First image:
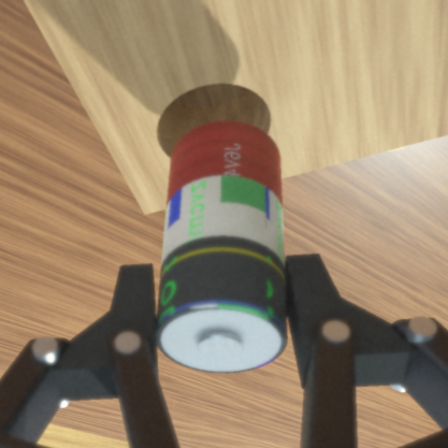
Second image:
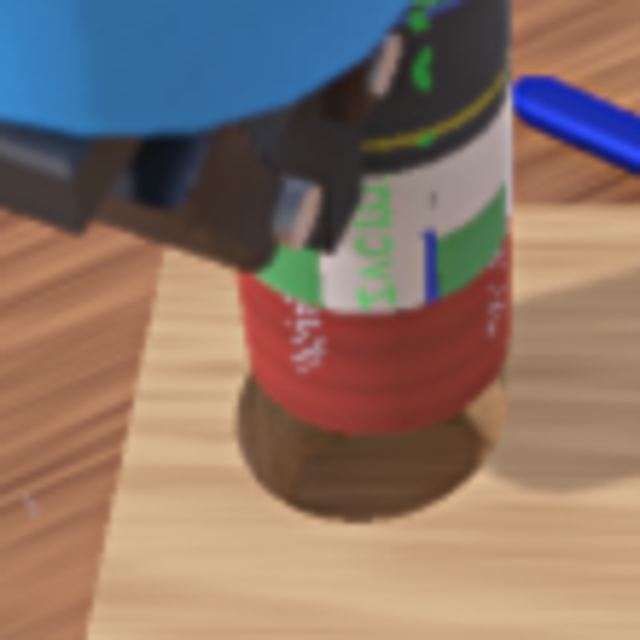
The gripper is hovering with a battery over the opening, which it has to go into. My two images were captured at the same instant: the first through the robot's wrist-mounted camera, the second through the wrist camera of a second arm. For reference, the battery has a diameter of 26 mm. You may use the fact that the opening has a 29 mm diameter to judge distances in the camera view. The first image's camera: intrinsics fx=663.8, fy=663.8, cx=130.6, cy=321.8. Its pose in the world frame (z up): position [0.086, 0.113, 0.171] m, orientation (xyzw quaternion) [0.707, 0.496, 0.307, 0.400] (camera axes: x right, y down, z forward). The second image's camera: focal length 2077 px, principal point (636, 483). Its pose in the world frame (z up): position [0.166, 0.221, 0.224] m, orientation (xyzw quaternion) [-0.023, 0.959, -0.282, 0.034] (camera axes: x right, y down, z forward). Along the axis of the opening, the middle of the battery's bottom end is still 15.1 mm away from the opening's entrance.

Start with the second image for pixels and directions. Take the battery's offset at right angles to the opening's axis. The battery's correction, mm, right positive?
-2.6 mm
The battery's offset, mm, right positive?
2.6 mm
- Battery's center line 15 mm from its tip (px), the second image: (371, 227)
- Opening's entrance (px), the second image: (371, 406)
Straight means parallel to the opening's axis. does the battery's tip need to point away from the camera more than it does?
yes
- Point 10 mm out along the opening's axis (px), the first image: (217, 158)
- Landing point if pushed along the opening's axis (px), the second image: (401, 423)
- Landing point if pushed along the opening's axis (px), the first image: (218, 117)
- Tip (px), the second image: (379, 336)
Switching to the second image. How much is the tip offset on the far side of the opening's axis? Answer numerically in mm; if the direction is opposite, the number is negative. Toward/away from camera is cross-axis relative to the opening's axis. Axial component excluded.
-3.1
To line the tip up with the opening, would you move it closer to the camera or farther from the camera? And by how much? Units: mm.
3.1 mm farther
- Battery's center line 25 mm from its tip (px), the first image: (222, 244)
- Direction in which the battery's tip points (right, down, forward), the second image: [-0.05, 0.62, 0.78]
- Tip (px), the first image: (224, 163)
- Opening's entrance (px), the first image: (213, 129)
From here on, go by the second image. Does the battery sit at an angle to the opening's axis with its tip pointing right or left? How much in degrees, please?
7° left
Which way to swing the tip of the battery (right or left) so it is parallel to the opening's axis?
Right
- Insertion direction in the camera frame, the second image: [0.05, 0.54, 0.84]
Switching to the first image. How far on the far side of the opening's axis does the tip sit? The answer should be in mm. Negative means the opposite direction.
-3.7
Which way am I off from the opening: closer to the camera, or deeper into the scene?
Closer to the camera.
